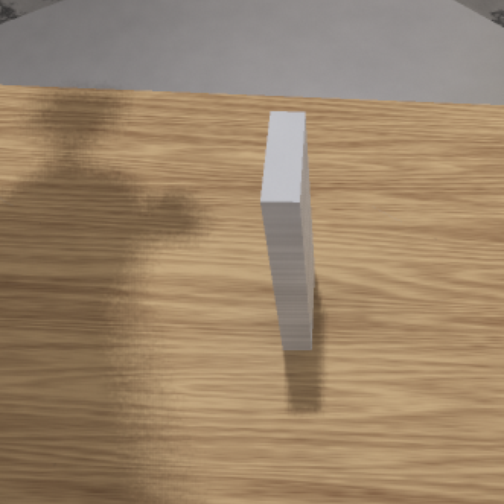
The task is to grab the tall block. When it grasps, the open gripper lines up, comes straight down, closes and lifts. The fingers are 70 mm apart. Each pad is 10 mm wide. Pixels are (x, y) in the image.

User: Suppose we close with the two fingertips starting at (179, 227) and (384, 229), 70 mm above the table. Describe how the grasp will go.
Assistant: It's held firmly, and lifts cleanly.
